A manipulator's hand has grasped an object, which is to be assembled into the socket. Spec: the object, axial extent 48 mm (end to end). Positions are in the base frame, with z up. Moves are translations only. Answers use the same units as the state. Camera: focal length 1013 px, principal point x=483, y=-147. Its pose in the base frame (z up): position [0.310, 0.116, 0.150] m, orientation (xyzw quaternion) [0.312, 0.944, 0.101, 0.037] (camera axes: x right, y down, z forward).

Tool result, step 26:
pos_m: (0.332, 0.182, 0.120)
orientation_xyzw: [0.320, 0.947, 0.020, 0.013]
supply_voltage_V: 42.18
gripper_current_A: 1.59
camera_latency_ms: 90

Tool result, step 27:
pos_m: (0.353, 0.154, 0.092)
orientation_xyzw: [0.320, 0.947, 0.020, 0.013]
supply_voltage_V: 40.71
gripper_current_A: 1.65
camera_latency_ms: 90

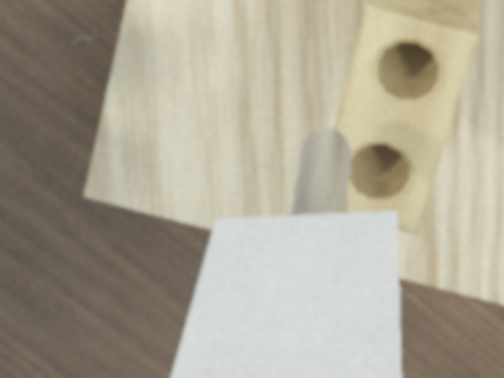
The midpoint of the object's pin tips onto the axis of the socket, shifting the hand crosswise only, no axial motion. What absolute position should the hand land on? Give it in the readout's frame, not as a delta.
(0.346, 0.154, 0.092)
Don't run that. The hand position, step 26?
(0.332, 0.182, 0.120)
